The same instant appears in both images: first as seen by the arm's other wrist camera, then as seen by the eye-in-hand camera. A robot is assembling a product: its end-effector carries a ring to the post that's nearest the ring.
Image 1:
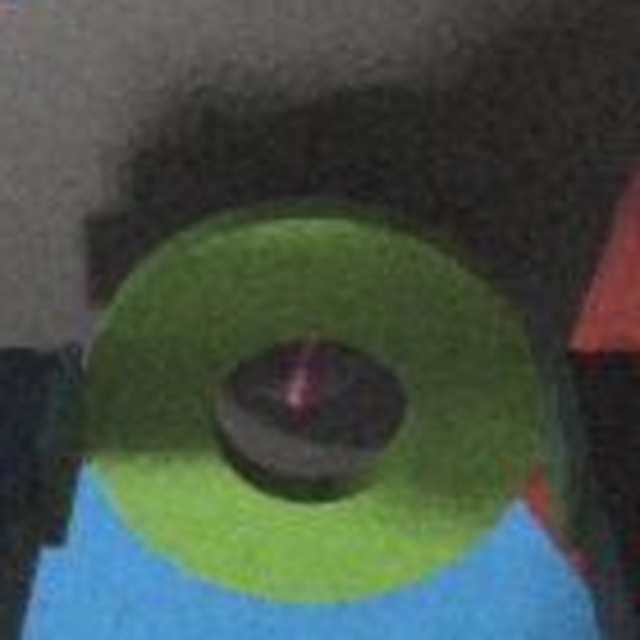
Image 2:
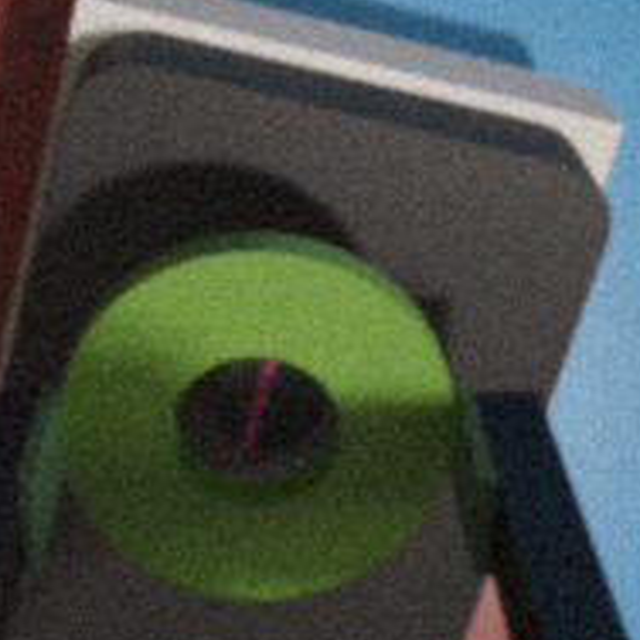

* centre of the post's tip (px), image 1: x=298, y=347
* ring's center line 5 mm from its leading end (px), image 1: x=311, y=421
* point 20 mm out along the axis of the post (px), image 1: x=296, y=446
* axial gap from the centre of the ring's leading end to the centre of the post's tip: 6.0 mm
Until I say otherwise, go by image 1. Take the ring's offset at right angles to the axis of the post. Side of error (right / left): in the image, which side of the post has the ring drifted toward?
Right
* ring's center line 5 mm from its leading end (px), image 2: x=256, y=430
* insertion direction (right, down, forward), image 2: [0.02, -0.29, 0.96]
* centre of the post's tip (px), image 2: x=268, y=401
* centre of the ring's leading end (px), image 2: x=256, y=407
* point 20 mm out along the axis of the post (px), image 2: x=269, y=493
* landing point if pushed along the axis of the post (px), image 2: x=256, y=382
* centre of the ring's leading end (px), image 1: x=311, y=397
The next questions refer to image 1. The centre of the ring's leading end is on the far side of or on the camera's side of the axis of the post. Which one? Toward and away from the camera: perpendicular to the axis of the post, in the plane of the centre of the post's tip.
far side
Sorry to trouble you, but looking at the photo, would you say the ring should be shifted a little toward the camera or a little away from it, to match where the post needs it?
toward
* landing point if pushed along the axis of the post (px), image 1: x=312, y=369
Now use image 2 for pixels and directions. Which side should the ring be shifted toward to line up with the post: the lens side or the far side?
the far side
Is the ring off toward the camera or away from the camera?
toward the camera
